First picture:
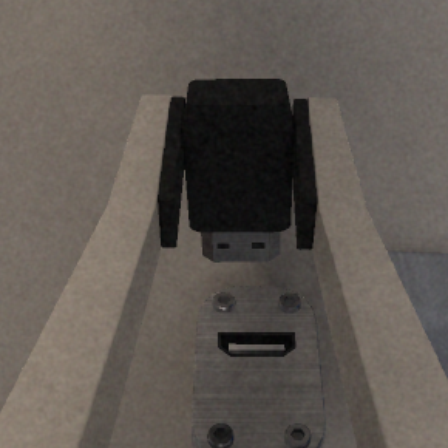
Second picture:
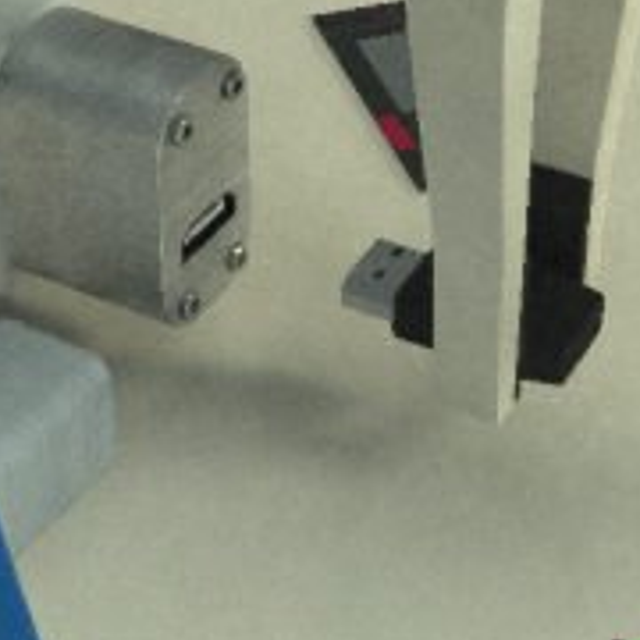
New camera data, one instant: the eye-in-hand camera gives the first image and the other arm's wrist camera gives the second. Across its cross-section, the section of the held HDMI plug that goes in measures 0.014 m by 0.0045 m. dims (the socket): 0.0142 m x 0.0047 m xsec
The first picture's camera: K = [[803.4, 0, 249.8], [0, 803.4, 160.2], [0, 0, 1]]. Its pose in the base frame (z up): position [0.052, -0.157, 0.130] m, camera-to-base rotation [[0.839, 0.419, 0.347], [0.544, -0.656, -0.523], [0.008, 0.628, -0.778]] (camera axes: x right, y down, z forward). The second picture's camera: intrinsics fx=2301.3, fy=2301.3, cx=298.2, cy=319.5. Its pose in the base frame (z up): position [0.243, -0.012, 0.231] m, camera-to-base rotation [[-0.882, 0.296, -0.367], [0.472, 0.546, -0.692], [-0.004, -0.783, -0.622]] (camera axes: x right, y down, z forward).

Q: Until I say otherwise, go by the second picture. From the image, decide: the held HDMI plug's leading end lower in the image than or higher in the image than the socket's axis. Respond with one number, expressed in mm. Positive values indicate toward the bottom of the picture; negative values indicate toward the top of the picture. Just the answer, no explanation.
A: -1.3
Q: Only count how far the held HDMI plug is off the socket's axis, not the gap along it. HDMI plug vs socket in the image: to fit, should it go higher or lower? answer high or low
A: low
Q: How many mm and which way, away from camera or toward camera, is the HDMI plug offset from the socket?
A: 3.4 mm away from the camera.
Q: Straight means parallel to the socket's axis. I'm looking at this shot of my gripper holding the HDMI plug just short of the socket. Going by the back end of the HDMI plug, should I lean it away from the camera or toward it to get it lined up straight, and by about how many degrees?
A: Toward the camera, 2°
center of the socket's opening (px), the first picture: (256, 344)
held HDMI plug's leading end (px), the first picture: (241, 254)
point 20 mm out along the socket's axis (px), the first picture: (259, 275)
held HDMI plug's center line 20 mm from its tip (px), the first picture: (239, 167)
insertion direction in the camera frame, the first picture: [-0.02, 0.78, 0.63]
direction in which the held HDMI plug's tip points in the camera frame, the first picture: [0.01, 0.79, 0.62]
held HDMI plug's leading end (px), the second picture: (361, 266)
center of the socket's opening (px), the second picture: (208, 223)
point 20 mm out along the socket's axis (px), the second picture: (325, 264)
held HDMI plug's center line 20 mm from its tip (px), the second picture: (486, 308)
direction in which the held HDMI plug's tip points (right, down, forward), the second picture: [-0.88, -0.30, 0.36]
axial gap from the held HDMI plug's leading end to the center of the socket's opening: 24.2 mm
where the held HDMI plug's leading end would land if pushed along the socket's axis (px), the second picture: (221, 218)
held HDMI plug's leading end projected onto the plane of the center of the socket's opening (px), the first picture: (239, 339)
